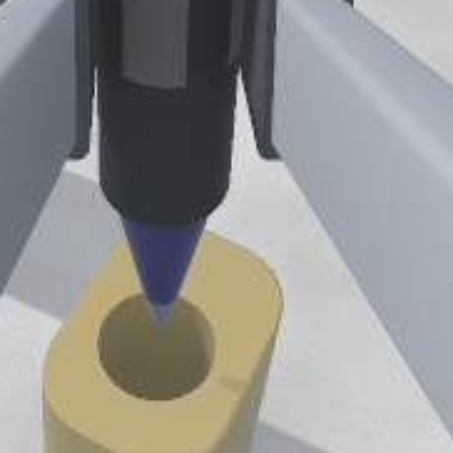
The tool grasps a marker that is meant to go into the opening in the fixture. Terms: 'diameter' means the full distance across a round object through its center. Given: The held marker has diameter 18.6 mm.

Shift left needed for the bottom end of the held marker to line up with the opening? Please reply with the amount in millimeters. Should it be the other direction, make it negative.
0.2
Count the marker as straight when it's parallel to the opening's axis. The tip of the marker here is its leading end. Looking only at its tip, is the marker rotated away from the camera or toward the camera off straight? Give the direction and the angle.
Toward the camera, 5.2°
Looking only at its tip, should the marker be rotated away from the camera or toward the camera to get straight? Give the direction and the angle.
Away from the camera, 5.2°
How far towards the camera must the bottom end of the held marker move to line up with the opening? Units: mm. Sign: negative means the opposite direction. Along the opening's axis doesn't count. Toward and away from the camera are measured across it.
-0.9
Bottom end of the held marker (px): (160, 324)
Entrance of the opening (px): (156, 344)
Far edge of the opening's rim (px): (162, 292)
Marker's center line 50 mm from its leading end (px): (166, 99)
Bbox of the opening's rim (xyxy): [98, 292, 215, 400]
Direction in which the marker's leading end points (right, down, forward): [-0.01, 0.80, 0.61]
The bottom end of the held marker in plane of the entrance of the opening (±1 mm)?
No
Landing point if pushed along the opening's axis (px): (157, 349)
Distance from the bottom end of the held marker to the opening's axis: 0.9 mm
